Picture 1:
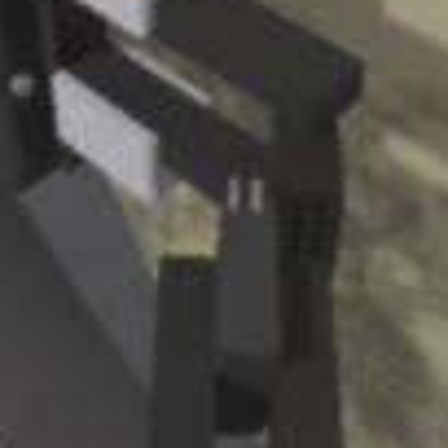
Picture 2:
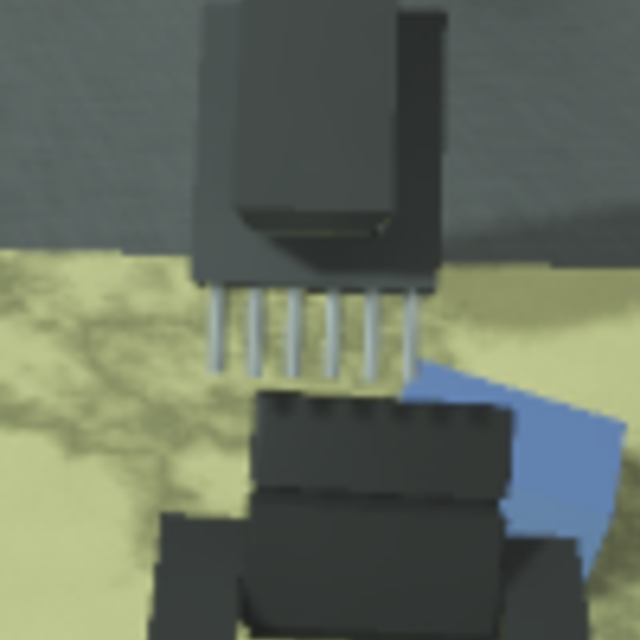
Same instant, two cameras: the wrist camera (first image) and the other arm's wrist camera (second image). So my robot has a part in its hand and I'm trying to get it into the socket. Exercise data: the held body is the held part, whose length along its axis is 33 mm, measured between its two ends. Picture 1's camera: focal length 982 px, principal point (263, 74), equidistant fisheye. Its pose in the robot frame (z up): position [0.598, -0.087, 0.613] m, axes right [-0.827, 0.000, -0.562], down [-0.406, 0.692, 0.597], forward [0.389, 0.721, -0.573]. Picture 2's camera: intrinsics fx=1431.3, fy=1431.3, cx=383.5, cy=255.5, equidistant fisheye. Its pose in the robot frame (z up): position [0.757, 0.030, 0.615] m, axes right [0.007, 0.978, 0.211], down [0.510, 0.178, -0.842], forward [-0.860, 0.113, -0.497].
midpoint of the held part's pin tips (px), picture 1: (239, 220)
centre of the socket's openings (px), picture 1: (305, 243)
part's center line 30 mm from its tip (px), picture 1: (241, 377)
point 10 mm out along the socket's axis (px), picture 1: (308, 291)
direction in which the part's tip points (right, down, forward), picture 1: [-0.02, -0.62, 0.78]
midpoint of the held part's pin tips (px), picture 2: (312, 378)
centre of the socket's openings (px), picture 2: (381, 398)
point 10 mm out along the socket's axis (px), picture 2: (388, 296)
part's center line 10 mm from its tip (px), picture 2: (316, 267)
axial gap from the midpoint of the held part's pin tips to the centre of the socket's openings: 2 mm
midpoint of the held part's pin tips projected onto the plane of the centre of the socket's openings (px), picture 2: (311, 395)
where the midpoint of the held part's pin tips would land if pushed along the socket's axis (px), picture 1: (239, 213)
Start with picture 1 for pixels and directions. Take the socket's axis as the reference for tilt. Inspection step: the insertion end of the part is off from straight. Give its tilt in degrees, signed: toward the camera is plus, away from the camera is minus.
-2.1°
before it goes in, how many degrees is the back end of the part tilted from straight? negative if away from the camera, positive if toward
+2.1°
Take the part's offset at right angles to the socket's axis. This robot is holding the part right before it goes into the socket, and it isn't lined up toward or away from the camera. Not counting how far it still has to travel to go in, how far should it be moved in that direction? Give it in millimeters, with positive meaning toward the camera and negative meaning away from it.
-8 mm
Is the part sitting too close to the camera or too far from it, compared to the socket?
Too close
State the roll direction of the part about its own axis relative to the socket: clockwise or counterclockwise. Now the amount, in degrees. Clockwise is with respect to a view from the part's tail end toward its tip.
clockwise, 4.1 deg
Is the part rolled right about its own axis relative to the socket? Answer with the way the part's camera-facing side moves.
yes
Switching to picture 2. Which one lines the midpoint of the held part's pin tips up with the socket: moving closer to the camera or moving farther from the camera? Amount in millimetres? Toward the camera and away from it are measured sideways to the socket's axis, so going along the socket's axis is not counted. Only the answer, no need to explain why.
farther, 12 mm
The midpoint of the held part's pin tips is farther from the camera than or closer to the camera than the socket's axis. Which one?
closer
